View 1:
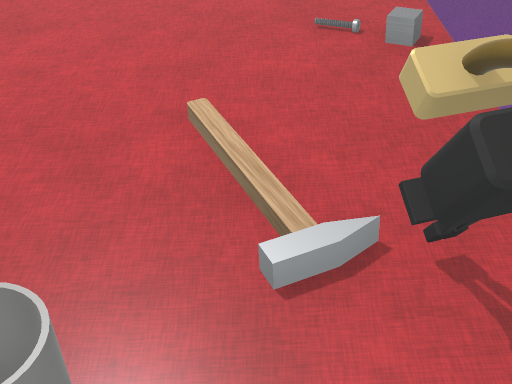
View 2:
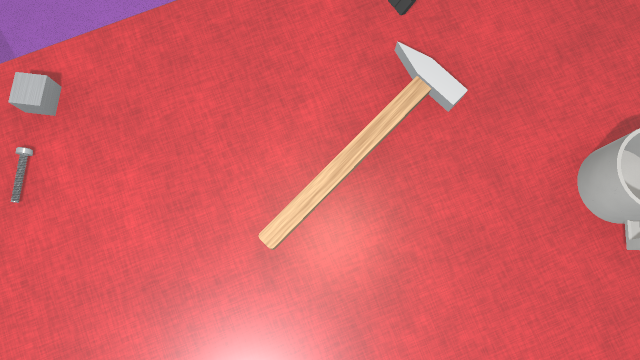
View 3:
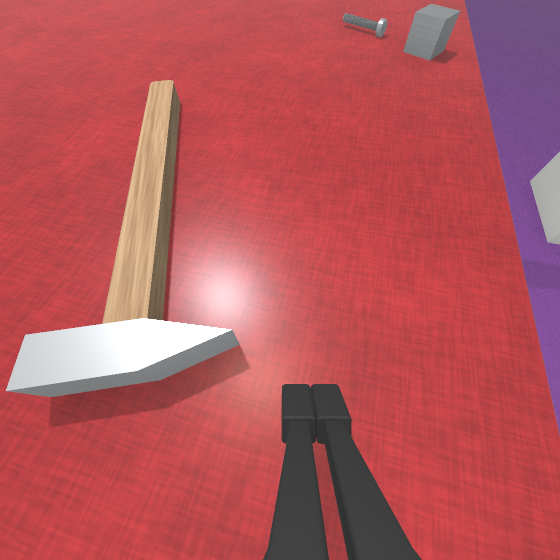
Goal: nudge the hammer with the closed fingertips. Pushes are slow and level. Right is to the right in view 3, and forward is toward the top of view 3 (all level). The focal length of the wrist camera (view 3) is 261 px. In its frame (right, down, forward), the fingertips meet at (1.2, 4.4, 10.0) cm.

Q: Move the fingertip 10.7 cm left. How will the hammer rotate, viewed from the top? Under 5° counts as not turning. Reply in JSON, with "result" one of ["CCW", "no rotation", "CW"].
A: {"result": "no rotation"}

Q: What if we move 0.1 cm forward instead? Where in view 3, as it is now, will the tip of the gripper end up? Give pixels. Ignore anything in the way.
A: (310, 391)

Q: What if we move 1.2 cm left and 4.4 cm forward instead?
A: (280, 292)

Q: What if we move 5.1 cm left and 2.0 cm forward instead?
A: (186, 344)

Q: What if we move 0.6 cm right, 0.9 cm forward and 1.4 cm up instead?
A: (329, 363)
